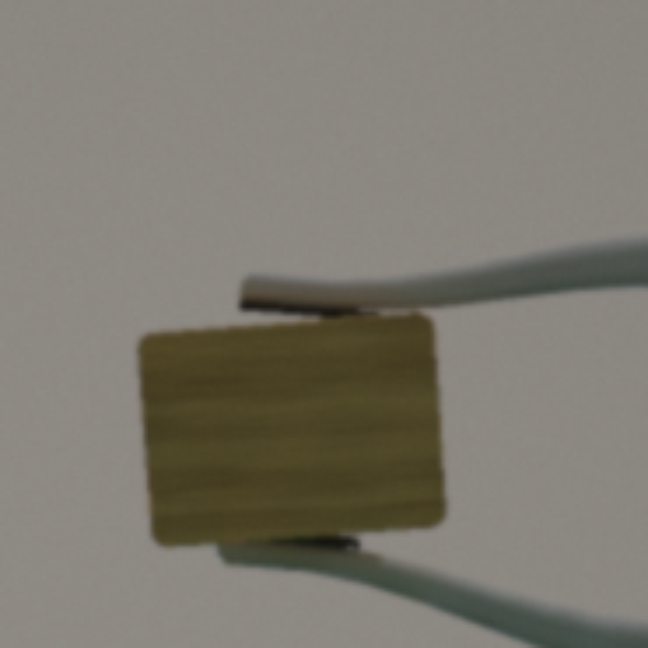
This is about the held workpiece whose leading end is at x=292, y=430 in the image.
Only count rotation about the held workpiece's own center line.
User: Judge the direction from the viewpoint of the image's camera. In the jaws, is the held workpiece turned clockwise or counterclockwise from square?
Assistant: counterclockwise
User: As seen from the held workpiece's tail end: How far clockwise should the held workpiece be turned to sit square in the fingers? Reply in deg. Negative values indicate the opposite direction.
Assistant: -9
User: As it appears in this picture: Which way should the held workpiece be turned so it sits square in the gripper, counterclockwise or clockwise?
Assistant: clockwise
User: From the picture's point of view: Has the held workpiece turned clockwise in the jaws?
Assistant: no
